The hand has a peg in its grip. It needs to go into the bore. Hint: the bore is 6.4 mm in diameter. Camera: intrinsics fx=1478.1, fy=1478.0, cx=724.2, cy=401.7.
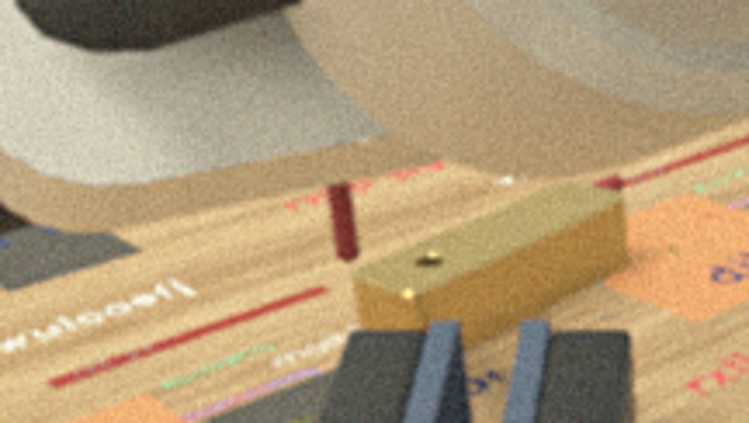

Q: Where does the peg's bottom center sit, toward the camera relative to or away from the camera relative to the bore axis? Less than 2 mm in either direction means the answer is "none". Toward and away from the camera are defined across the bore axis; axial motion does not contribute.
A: toward
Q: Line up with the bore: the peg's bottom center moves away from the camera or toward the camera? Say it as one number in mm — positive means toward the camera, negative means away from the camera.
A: -23
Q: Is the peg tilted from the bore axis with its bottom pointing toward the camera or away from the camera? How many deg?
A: Hard to tell from this view: probably between 0 degrees and 29 degrees away. I'd look again from closer, or from another side.
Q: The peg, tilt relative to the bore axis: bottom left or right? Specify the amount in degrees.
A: left, 1 degree
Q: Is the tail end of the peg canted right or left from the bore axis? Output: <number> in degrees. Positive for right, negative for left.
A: 1
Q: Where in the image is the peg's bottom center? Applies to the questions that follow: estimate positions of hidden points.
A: (348, 258)
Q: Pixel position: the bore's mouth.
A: (428, 261)
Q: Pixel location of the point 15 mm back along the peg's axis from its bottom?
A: (339, 190)
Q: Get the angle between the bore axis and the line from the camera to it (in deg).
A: 68 degrees
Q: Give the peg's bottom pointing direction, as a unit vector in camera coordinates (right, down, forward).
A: [-0.02, 0.82, 0.57]
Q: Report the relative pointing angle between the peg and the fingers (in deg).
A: 59 degrees
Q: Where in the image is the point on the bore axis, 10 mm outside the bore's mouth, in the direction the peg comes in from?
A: (423, 218)
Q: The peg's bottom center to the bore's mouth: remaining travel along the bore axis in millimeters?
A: 12 mm
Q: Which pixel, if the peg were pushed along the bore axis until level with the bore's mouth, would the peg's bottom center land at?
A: (357, 312)
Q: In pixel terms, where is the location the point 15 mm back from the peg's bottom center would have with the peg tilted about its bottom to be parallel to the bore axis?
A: (337, 187)
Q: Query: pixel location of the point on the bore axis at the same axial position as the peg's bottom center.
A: (422, 211)
